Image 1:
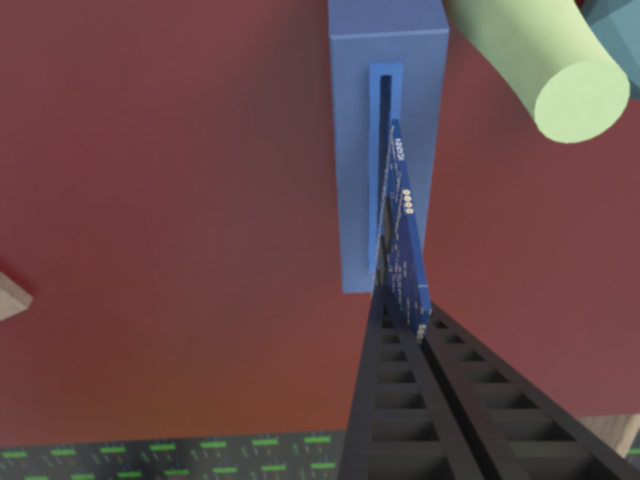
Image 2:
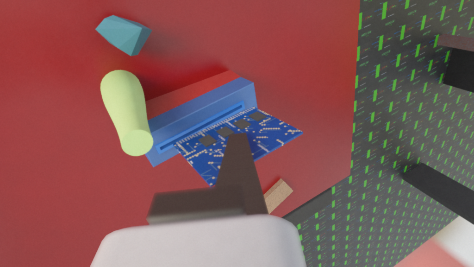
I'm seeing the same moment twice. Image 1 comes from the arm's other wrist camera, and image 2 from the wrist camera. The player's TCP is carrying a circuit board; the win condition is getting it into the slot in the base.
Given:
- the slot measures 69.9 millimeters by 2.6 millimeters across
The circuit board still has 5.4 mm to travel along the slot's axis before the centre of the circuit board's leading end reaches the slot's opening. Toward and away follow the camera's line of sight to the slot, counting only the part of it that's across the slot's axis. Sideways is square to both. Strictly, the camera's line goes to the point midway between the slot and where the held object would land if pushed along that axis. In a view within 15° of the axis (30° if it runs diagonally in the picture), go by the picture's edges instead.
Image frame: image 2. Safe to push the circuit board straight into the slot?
Not yet. Roll the circuit board 3° anticlockwise, as seen from its rear end. Shift the circuit board 6.3 mm toward the bottom of the picture and 3.9 mm nearer to the camera. Then push it straight in.
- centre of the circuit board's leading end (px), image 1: (382,221)
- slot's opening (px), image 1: (382,187)
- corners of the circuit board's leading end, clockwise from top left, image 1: (390,123), (397,123), (376,291), (371,291)
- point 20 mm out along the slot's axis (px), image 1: (388,244)
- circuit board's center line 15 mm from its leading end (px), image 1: (387,264)
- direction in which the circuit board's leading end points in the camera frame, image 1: [-0.02, -0.76, 0.65]
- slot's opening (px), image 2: (204,125)
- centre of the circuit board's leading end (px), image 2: (216,124)
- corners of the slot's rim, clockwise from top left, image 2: (160,147), (241,104), (241,107), (161,150)
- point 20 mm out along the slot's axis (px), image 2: (217,137)
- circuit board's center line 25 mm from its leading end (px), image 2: (235,138)
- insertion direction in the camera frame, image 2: [-0.56, -0.40, 0.72]
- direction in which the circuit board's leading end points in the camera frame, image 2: [-0.56, -0.39, 0.73]
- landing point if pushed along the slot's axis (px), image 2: (212,121)
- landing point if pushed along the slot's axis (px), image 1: (380,206)
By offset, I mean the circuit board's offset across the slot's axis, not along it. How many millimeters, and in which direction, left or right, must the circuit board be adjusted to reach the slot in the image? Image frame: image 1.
1.0 mm, right
